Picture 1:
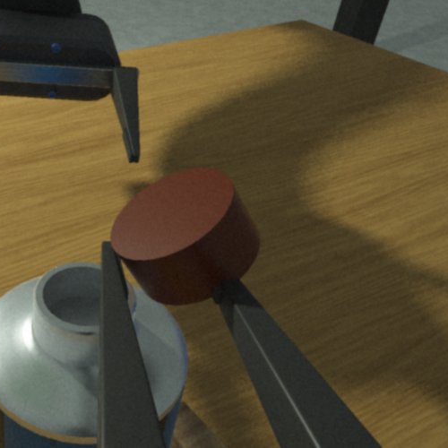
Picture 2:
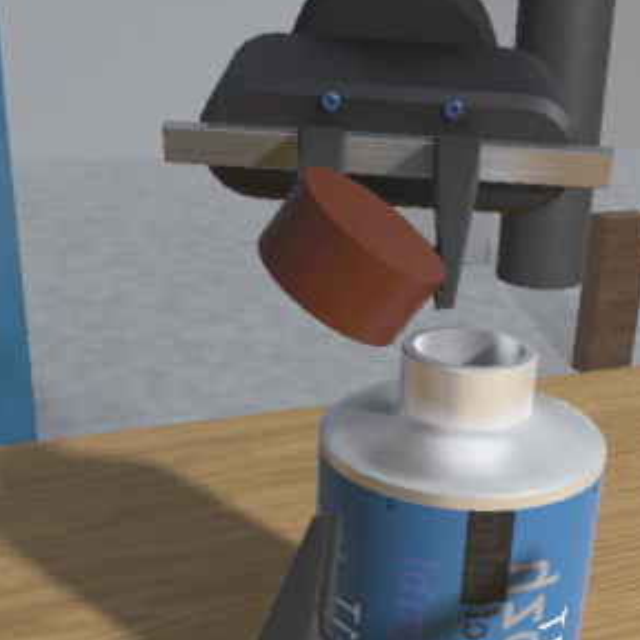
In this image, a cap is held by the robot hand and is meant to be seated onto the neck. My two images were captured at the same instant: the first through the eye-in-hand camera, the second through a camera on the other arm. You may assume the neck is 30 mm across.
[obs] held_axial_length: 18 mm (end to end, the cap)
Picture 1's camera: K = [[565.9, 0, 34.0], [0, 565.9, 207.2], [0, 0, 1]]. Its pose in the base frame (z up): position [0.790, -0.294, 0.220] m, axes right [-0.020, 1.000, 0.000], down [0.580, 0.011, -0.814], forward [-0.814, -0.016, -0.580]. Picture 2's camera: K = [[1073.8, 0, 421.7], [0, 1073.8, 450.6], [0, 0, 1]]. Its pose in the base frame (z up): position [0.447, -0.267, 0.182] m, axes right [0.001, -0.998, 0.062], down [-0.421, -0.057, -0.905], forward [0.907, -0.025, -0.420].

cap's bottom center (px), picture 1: (197, 257)
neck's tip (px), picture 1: (84, 294)
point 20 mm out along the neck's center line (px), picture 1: (88, 240)
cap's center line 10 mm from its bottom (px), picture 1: (181, 232)
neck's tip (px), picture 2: (469, 346)
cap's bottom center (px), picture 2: (328, 289)
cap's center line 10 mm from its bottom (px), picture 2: (355, 253)
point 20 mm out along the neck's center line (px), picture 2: (477, 257)
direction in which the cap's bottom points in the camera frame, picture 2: [-0.60, 0.69, 0.40]
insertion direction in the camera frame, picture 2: [-0.06, 0.91, 0.42]
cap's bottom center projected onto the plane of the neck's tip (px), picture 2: (326, 342)
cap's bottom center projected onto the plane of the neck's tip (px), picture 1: (190, 288)

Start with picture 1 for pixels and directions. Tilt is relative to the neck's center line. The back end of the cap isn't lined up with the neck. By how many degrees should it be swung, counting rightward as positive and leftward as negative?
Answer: +34°

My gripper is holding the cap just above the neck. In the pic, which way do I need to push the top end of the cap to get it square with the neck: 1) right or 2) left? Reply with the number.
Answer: 1

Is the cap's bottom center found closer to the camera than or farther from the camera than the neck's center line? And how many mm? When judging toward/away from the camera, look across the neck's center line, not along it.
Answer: 10.1 mm farther

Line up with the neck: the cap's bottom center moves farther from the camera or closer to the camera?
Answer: closer

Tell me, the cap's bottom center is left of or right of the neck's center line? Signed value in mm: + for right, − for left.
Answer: 29.6

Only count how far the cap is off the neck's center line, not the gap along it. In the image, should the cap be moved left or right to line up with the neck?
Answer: Left
